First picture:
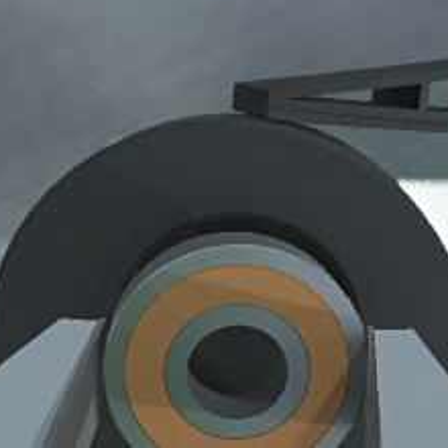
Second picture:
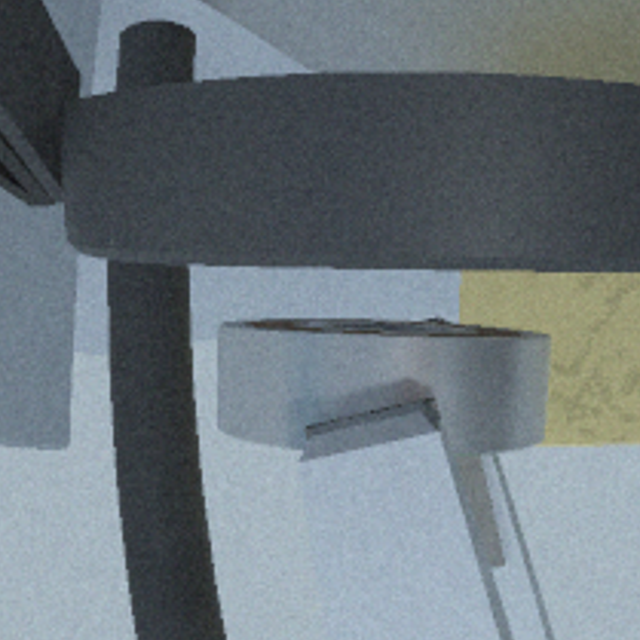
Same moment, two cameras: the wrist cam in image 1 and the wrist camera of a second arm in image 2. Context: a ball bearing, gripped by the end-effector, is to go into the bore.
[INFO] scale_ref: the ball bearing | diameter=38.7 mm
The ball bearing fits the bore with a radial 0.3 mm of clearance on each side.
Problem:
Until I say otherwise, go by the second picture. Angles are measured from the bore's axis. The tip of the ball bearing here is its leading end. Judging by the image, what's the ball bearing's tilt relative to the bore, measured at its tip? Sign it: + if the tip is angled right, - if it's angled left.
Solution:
2°
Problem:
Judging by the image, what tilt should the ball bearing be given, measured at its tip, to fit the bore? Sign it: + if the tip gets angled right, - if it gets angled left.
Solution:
-2°
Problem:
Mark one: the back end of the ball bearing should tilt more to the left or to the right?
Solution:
right
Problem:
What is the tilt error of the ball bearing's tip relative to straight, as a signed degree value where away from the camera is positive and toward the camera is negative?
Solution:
+6°
